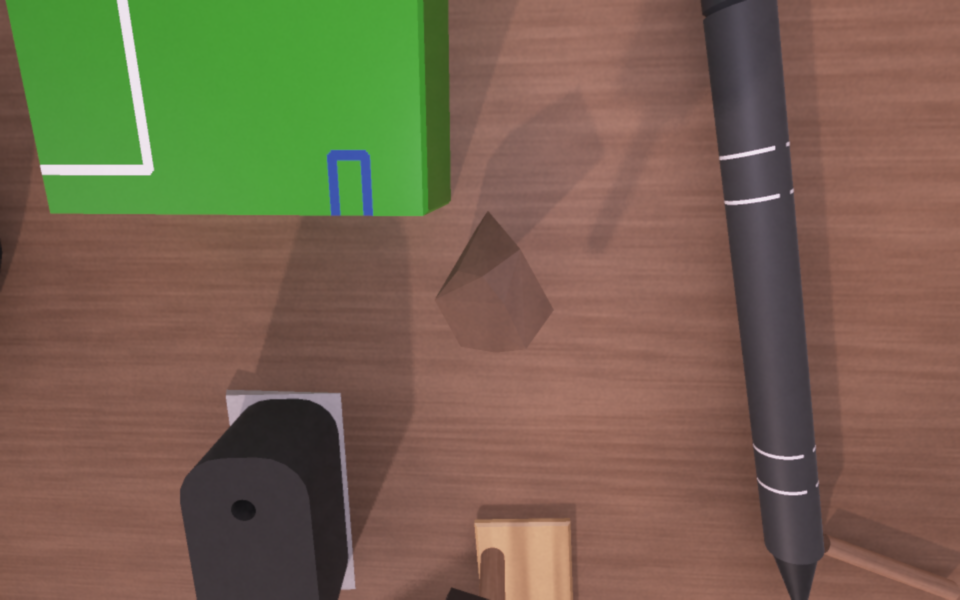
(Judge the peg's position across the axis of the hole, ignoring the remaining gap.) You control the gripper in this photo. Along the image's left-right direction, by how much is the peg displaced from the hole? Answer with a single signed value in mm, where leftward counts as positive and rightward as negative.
-43.0 mm
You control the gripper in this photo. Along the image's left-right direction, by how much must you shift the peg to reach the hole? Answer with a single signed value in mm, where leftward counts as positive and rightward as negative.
+43.0 mm
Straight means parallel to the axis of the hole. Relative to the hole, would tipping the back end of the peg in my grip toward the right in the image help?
Yes
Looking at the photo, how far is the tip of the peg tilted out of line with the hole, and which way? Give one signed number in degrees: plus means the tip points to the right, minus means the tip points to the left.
5°
